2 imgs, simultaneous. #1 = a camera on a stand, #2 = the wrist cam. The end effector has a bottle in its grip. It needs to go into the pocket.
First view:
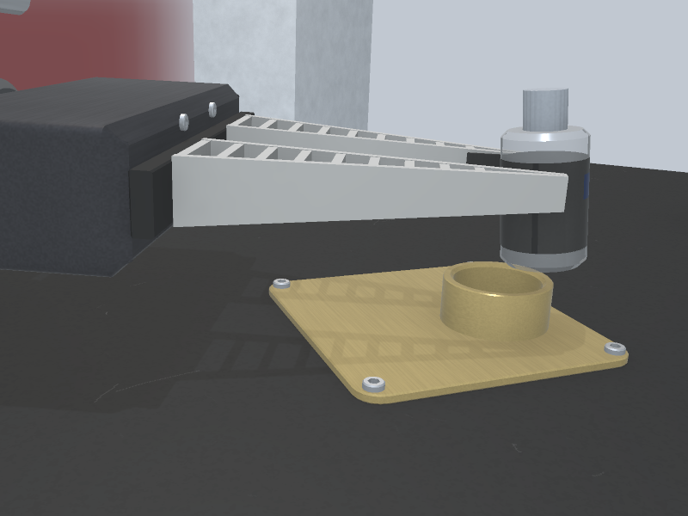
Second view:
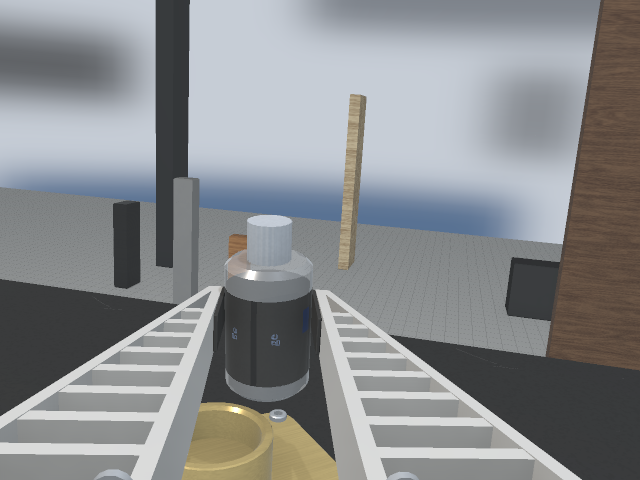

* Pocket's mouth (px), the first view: (497,277)
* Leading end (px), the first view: (542,262)
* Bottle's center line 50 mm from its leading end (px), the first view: (545,104)
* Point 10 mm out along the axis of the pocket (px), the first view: (500,249)
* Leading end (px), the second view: (267,381)
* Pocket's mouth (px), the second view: (212,431)
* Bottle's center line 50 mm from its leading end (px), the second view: (269,235)
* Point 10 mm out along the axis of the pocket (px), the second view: (212,402)
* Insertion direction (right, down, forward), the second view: [-0.06, 0.98, 0.21]
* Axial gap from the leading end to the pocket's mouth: 11.3 mm
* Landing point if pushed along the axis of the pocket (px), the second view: (266,413)
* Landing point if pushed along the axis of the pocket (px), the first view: (538,295)

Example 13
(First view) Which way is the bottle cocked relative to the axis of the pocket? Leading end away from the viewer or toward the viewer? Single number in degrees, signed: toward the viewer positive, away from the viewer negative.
+1

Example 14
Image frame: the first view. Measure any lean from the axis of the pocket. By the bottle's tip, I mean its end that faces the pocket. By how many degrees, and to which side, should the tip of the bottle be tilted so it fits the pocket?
5° to the left

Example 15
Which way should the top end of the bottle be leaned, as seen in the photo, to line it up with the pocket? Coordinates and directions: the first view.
Right

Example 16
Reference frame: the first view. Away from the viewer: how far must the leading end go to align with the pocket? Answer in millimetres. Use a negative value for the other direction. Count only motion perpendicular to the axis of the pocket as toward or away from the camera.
+14.3

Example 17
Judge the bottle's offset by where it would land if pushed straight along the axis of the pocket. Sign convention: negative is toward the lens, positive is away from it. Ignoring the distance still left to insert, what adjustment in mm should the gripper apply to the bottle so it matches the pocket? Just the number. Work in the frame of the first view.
14.3

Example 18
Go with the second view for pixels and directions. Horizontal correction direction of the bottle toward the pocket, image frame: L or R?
L
